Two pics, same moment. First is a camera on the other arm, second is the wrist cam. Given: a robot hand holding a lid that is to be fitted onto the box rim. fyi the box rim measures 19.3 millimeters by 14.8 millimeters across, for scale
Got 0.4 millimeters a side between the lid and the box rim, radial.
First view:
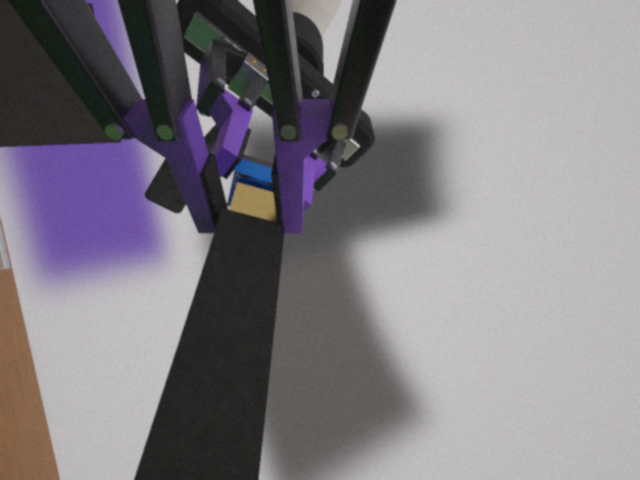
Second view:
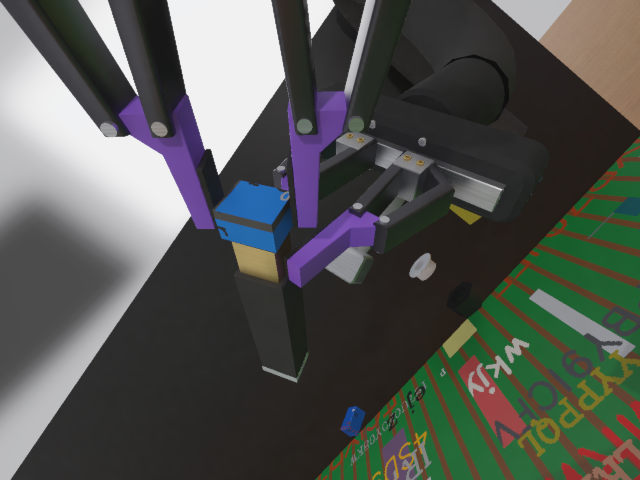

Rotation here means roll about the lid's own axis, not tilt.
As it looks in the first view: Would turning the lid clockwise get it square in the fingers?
yes
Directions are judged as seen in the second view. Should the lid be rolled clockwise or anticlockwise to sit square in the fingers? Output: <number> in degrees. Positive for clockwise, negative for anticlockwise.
-20
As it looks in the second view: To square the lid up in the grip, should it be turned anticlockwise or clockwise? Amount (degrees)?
20° anticlockwise
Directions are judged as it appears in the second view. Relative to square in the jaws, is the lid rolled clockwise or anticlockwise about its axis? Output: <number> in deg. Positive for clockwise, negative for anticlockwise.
20
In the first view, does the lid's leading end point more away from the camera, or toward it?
toward
